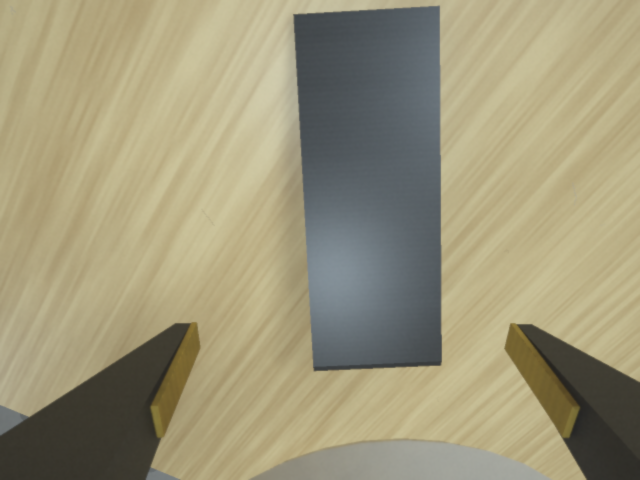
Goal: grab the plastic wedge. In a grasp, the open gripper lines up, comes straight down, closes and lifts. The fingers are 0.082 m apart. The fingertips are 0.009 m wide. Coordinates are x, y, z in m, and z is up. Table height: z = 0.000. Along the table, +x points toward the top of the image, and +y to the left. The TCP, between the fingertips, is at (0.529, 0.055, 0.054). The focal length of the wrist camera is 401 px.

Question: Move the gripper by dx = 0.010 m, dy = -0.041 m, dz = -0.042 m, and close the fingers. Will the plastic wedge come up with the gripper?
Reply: No

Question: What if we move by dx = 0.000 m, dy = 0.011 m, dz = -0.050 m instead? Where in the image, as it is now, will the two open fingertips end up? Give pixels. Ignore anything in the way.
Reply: (206, 253) and (421, 254)

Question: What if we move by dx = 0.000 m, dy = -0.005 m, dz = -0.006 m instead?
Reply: (222, 322) and (515, 323)

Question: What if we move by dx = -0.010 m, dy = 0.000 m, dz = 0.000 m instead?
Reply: (203, 363) and (500, 364)

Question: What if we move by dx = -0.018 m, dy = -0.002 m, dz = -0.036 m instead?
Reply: (238, 313) and (461, 314)

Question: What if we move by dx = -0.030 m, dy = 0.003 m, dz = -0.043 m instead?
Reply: (230, 329) and (438, 330)

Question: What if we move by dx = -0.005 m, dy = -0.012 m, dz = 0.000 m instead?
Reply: (244, 350) and (545, 351)
